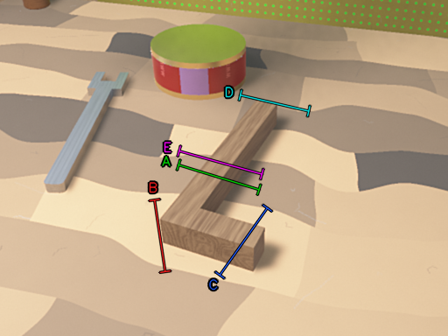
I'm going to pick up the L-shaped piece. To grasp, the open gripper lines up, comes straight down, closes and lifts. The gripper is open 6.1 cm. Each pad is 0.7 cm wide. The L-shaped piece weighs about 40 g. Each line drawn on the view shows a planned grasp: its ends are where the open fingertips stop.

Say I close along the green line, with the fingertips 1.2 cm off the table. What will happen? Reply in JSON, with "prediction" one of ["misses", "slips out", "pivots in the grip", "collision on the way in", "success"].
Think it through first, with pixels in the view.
Open fingertips: [178, 164] and [259, 189]
Way in: clear.
The fingers overlap it by 0.8 cm from their tips.
Width at the pads: 1.6 cm
Once gripped, the pads press on it head-on.
Weight: about 40 g
Center of mass: [227, 177], 0.8 cm horizontally from the middle of where it's gripped
The pads can hold that.
Answer: {"prediction": "success"}
